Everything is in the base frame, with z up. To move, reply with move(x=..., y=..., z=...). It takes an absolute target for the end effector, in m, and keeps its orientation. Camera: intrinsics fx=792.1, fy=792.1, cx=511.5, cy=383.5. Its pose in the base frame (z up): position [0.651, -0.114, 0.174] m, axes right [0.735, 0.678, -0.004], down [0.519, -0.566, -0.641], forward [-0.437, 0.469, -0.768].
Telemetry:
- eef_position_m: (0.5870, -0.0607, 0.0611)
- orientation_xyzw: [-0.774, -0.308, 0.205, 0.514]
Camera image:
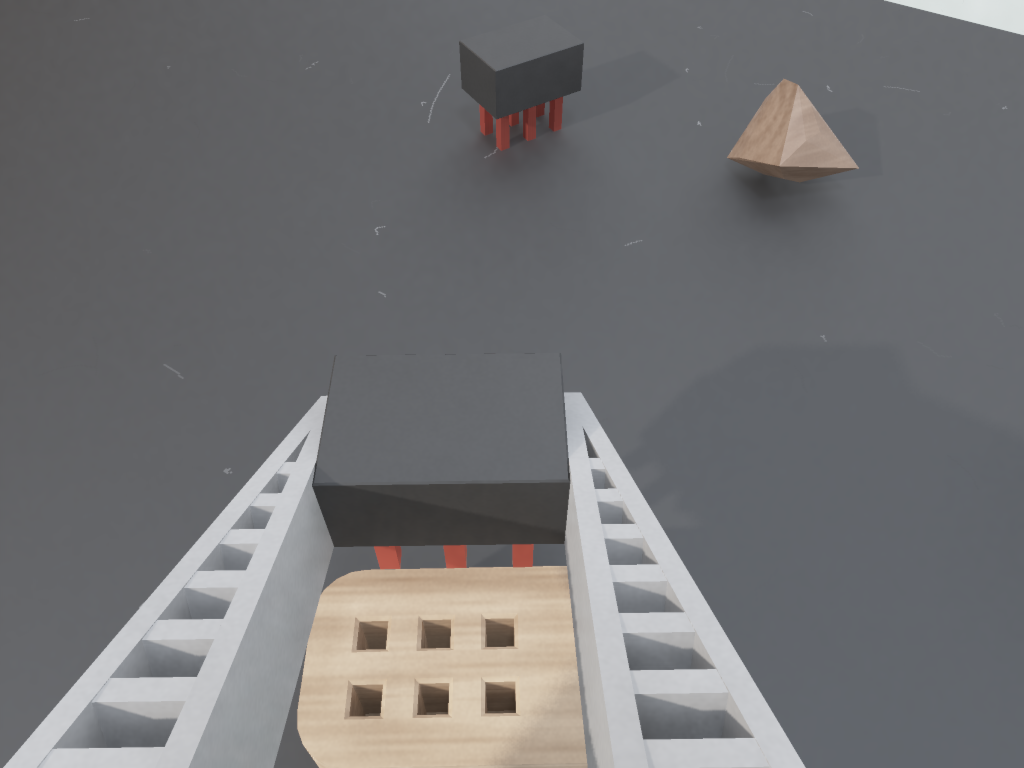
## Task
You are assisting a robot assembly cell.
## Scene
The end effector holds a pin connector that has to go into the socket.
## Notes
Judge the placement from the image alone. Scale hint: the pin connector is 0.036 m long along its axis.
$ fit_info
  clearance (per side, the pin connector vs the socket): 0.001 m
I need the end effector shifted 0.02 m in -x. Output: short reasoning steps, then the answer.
Now at (0.5870, -0.0607, 0.0611)
Move by (-0.0200, 0.0000, 0.0000)
x: 0.5870 - 0.0200 = 0.5670
y: -0.0607 + 0.0000 = -0.0607
z: 0.0611 + 0.0000 = 0.0611
Answer: move(x=0.5670, y=-0.0607, z=0.0611)
